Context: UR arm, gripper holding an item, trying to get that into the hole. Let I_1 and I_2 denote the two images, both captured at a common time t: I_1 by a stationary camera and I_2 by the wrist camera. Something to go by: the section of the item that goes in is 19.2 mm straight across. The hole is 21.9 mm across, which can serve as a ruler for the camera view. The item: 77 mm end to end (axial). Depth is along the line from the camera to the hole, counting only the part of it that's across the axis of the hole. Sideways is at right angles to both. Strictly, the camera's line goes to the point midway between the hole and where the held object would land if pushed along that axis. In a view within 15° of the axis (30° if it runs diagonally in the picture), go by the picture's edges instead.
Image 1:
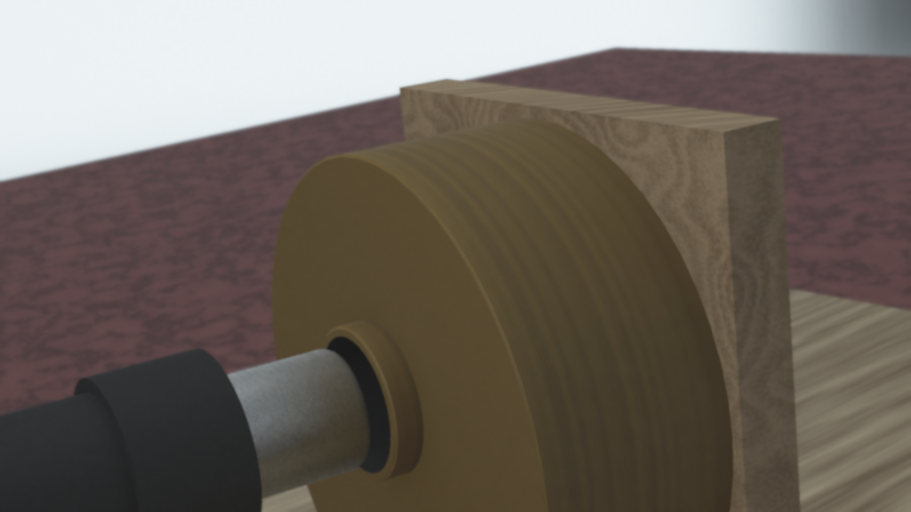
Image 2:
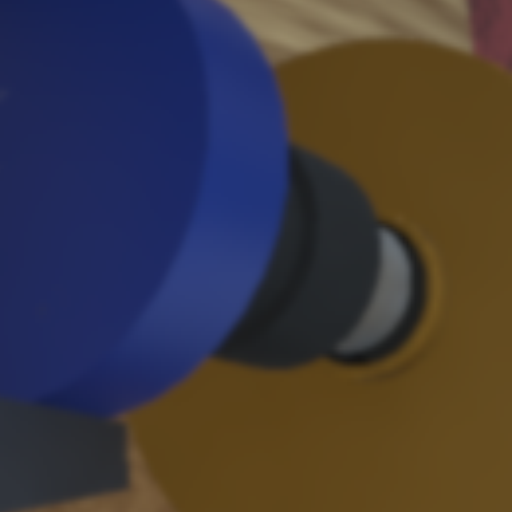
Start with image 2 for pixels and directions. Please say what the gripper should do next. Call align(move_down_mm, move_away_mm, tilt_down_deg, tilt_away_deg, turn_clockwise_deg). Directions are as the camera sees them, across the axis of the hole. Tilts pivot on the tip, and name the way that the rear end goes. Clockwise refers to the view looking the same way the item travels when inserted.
align(0.3, -0.1, 0, 0, 0)
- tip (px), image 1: (341, 407)
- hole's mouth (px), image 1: (355, 404)
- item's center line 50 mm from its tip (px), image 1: (20, 503)
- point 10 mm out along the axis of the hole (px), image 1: (297, 422)
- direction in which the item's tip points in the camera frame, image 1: [0.85, -0.21, 0.48]
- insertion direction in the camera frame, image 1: [0.85, -0.22, 0.48]
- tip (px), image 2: (351, 286)
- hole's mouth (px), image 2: (358, 292)
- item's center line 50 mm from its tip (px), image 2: (151, 214)
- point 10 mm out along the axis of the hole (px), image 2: (326, 280)
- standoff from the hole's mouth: 2.3 mm
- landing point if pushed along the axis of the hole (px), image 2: (358, 289)
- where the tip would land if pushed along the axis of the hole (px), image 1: (354, 404)

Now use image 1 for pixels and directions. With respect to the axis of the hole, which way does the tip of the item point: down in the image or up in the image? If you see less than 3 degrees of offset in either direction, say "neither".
neither
